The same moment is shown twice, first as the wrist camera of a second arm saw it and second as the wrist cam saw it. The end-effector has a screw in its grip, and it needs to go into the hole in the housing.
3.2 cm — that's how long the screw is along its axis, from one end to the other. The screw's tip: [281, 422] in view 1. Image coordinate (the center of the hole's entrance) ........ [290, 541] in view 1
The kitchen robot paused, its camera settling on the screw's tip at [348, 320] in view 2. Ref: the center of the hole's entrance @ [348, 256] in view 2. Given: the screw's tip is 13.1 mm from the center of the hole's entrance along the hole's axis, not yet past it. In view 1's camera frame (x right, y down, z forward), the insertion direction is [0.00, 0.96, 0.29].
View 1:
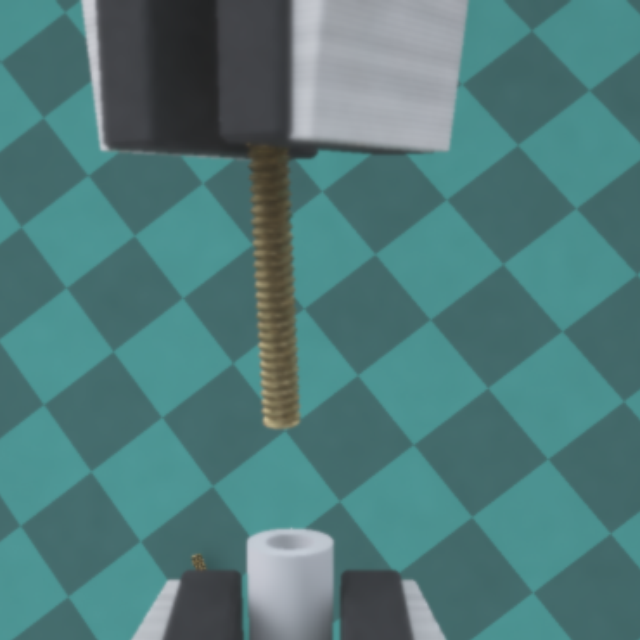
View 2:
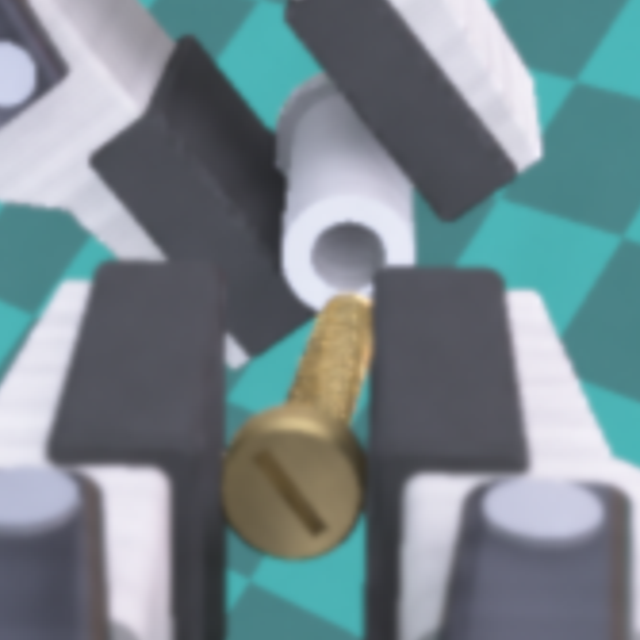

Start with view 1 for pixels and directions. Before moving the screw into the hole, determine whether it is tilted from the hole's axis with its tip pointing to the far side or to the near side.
far side
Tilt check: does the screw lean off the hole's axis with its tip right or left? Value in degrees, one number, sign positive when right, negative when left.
2
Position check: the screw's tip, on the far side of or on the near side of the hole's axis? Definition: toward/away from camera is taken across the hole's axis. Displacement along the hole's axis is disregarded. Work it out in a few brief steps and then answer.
View 1: tip at [281, 422], hole at [290, 541]
View 2: tip at [348, 320], hole at [348, 256]
Let g be the gap along the axis, d the offset away from view 1's camera, and s the offset to the right in view 1
s ≈ -0.8 mm
In view 1 it looks 12.2 mm out along the axis: 0.95 g + 0.31 d = 12.2
In view 2 it looks 0.1 mm across the axis (right is positive): 0.64 d - 0.77 s = 0.1
Solving: g = 13.1 mm, d = -0.8 mm
=> near side
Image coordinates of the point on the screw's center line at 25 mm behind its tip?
[269, 165]
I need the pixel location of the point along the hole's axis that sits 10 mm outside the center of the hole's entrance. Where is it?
[289, 450]
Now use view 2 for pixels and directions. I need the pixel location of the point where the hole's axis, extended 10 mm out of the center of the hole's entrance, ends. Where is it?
[347, 316]
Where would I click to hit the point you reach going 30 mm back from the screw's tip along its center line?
[295, 476]
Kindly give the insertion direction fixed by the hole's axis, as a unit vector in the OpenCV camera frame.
[0.03, -0.38, 0.92]
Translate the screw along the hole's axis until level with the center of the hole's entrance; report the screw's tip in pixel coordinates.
[350, 241]
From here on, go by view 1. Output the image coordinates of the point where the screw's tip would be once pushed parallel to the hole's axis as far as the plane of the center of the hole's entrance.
[282, 544]
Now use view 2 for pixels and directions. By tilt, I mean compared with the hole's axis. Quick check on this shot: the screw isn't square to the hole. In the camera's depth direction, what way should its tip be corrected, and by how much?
Toward the camera, 9°
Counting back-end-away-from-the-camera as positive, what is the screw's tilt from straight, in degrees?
-9 degrees
